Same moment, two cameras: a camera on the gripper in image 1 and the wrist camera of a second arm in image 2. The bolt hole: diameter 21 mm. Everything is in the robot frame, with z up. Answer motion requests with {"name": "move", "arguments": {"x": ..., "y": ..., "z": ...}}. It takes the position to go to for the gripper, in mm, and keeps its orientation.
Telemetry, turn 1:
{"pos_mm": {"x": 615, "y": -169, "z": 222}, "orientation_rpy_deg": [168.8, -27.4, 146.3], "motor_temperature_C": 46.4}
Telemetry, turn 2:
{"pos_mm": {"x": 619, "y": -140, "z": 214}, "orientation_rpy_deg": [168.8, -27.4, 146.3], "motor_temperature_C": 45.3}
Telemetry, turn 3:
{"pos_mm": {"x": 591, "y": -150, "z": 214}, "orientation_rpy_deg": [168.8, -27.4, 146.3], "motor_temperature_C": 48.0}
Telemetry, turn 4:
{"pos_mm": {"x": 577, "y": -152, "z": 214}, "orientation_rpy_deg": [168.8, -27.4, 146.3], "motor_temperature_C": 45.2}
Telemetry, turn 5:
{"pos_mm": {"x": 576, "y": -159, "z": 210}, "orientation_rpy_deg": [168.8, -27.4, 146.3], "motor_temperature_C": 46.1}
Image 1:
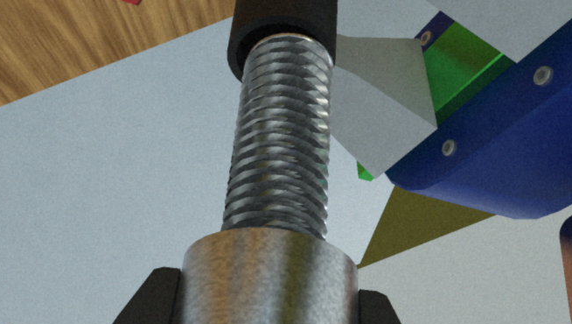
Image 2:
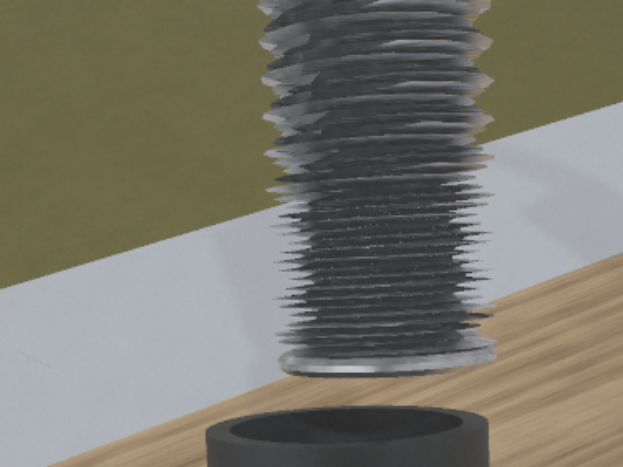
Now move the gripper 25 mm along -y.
{"name": "move", "arguments": {"x": 576, "y": -184, "z": 210}}
